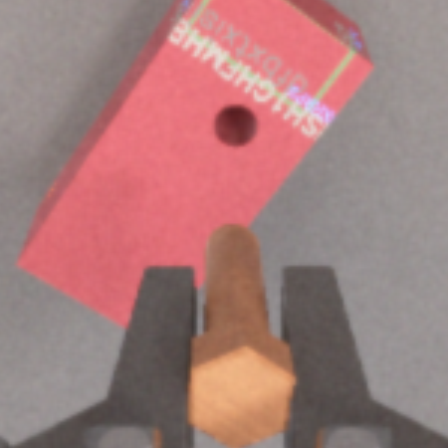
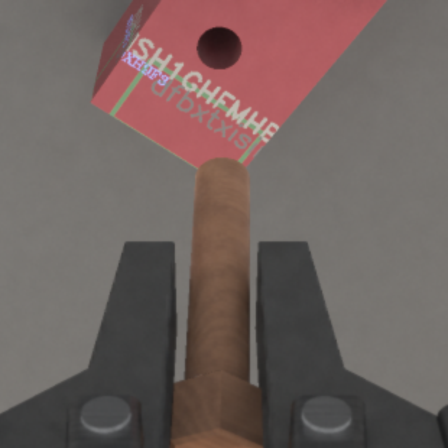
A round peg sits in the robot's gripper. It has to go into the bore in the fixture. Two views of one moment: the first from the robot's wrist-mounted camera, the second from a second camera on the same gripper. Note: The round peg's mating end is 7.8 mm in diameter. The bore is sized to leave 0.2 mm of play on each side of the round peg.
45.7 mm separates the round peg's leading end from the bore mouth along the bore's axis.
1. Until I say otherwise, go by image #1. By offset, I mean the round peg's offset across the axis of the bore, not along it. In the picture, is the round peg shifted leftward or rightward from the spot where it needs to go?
It's shifted leftward.
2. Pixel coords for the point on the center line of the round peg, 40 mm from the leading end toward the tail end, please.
(238, 365)
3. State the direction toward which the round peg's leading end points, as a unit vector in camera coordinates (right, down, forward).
[-0.02, -0.41, 0.91]
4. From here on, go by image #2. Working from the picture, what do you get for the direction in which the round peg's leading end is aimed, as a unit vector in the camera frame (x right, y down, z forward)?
[0.02, -0.75, 0.66]
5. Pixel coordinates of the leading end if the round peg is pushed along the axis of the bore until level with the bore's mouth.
(222, 42)
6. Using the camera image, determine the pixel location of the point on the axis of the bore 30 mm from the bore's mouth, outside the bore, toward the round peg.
(218, 129)
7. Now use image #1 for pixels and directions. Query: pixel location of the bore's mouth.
(235, 125)
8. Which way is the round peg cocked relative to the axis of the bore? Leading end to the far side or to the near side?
Far side
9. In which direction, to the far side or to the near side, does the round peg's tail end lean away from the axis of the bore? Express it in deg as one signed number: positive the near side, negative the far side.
9
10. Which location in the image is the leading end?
(232, 248)
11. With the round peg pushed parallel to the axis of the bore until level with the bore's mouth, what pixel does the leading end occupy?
(232, 132)
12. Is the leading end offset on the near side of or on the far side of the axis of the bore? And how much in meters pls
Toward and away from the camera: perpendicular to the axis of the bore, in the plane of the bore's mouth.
Far side, 0.0012 m
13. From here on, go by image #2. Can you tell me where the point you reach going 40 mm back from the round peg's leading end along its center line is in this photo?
(216, 399)
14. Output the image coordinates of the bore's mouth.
(219, 48)
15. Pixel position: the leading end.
(222, 175)
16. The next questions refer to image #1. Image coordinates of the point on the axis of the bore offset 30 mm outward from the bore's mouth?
(236, 194)
